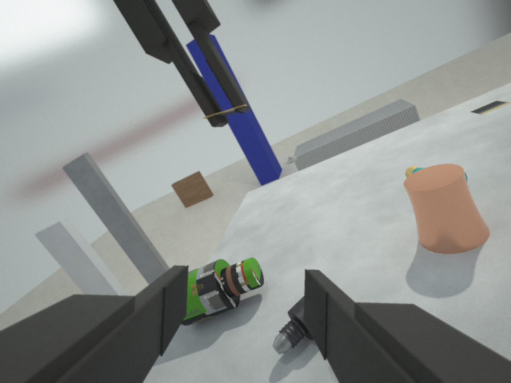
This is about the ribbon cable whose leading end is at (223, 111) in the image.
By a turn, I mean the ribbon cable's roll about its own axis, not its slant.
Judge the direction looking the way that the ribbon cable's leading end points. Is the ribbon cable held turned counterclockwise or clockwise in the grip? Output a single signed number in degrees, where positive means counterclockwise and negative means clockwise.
15.1
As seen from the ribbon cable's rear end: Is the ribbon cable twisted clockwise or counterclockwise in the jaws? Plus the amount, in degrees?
counterclockwise, 15.1°
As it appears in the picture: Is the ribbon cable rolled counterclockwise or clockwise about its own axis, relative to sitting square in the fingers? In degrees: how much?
clockwise, 15.1°
